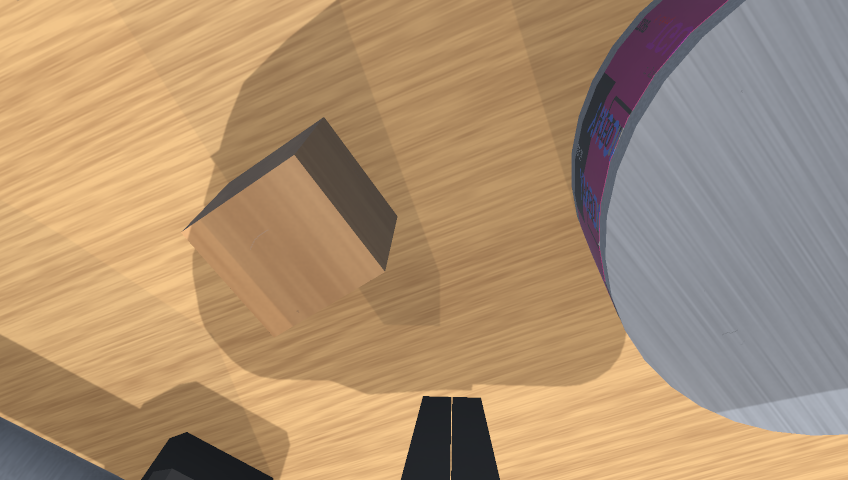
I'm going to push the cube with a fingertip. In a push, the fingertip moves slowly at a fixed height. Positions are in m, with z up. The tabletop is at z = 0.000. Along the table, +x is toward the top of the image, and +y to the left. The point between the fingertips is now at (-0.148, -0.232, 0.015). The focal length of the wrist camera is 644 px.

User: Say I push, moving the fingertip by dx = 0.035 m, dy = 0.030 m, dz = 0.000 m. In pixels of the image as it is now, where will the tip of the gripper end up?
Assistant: (311, 277)

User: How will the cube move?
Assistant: It slides, and turns clockwise by about 25° (seen from above).
